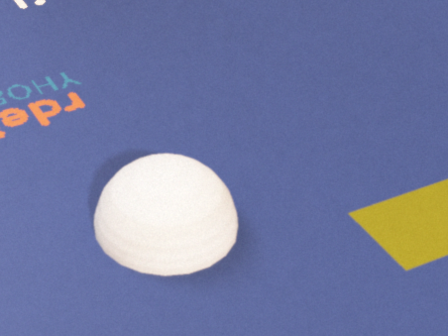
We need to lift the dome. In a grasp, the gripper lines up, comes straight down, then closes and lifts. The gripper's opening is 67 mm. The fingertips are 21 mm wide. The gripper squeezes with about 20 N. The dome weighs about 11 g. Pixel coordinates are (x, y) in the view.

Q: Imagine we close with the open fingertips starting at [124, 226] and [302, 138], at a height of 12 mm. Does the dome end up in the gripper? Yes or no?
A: No
